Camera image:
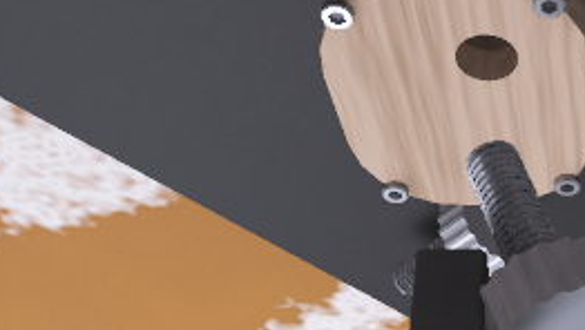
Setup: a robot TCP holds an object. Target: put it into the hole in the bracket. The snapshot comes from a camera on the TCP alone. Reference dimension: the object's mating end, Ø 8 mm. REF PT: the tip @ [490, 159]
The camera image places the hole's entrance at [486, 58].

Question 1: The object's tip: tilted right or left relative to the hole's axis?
Left

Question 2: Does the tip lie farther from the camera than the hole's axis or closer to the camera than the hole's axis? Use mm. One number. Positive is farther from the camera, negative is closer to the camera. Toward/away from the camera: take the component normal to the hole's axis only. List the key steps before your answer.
Tip at [490, 159], hole at [486, 58]
Gap along the axis ≈ 20.0 mm
Pushed straight in, it lands at [495, 58]
Its miss has a component of 0.8 px closer to the camera
Scale that way ≈ 4.8 px/mm
Offset = 0.8 / 4.8 = 0.2 mm
Answer: -0.2

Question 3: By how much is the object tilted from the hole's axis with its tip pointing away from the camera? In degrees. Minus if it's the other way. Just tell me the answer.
5

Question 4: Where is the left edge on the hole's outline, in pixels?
[455, 56]

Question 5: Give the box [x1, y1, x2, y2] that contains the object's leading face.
[464, 139, 516, 178]

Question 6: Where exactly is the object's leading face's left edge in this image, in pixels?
[464, 164]

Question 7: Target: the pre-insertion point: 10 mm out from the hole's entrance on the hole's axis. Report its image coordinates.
[484, 107]

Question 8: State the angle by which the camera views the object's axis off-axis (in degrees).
49

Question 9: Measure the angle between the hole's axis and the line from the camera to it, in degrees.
45

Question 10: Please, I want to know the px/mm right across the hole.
6.6

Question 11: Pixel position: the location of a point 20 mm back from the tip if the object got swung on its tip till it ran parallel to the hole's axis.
[484, 277]
